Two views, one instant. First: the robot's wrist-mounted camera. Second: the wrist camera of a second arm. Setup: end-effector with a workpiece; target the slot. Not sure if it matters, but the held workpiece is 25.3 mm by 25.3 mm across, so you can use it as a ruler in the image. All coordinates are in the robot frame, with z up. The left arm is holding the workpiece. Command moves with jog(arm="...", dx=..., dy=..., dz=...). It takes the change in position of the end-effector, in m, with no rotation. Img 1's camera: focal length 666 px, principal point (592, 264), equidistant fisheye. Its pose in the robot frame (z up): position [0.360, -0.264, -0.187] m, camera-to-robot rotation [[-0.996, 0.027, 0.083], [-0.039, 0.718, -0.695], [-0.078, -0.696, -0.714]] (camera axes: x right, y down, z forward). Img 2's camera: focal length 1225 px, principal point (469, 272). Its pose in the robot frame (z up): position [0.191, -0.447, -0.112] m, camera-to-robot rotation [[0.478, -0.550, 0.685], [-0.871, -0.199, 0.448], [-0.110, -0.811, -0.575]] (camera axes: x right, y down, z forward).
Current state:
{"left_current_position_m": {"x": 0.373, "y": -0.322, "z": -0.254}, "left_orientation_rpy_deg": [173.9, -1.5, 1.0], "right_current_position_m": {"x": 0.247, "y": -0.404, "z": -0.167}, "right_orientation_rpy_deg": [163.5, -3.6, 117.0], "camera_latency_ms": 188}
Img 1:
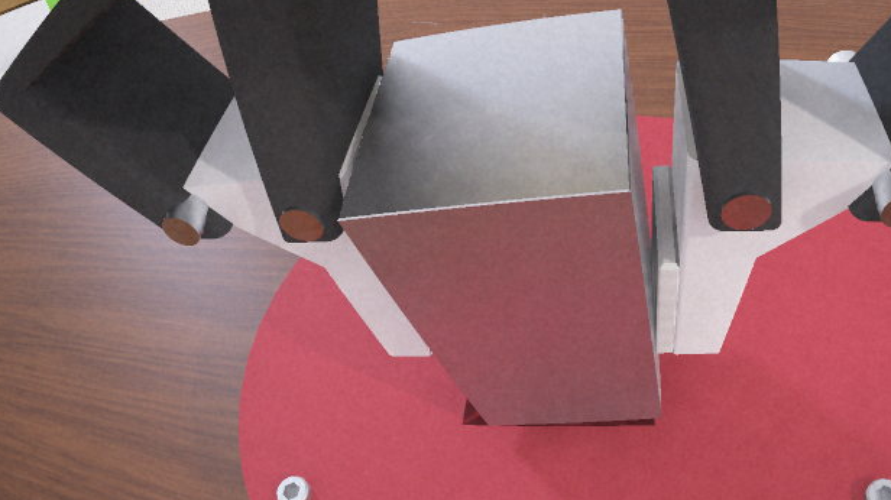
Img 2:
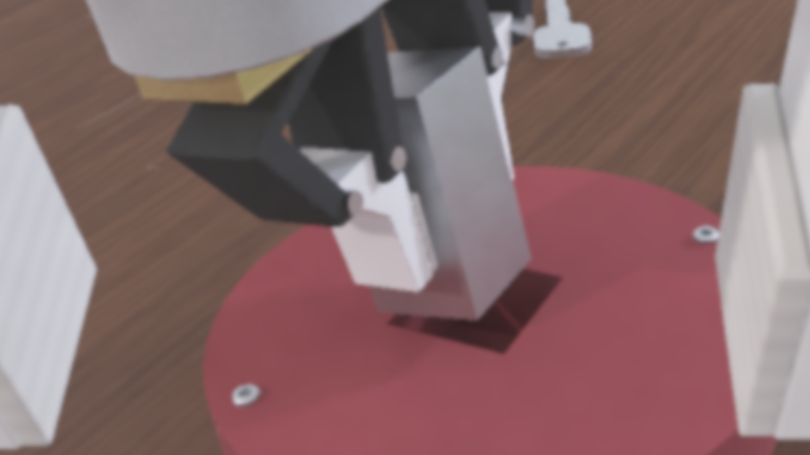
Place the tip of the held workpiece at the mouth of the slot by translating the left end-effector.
jog(arm="left", dx=0.003, dy=-0.003, dz=-0.005)
